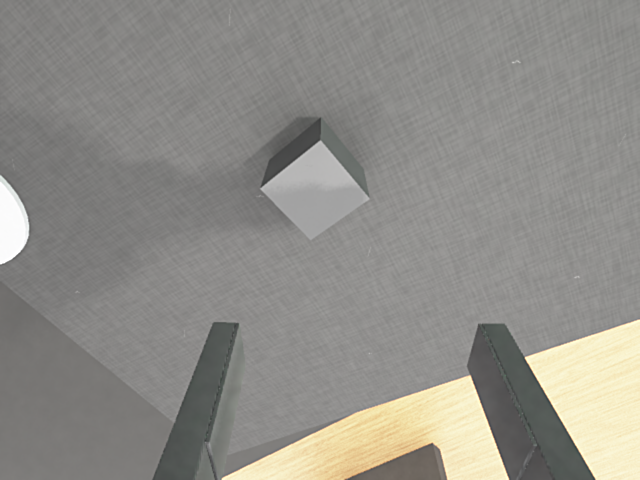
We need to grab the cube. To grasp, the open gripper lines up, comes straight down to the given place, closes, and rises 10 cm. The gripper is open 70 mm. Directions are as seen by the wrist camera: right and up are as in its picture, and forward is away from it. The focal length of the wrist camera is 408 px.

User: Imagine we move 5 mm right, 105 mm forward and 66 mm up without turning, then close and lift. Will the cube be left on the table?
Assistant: Yes

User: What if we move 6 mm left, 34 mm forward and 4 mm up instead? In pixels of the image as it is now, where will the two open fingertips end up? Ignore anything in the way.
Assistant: (243, 312) and (424, 313)

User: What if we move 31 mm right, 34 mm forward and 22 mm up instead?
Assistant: (339, 264) and (519, 265)

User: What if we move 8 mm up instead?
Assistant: (243, 318) and (472, 319)

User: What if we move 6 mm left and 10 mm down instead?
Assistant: (224, 378) and (453, 379)

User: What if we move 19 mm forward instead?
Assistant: (253, 330) and (451, 331)

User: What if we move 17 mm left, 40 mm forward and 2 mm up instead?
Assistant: (218, 313) and (391, 313)

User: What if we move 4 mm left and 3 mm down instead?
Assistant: (228, 353) and (457, 354)
